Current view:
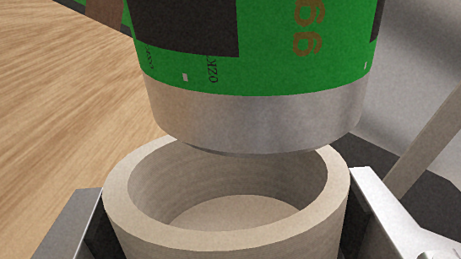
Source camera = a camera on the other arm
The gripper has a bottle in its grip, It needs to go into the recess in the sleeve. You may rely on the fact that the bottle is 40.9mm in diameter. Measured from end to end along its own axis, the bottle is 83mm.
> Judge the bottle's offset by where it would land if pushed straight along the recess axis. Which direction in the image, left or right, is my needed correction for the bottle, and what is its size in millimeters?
Left, 6.8 mm

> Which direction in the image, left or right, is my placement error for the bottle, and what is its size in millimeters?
Right, 6.8 mm

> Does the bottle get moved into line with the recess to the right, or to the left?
left

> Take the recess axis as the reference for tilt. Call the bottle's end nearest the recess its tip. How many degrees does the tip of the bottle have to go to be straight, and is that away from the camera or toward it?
3.1°, toward the camera

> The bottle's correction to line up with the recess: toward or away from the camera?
Toward
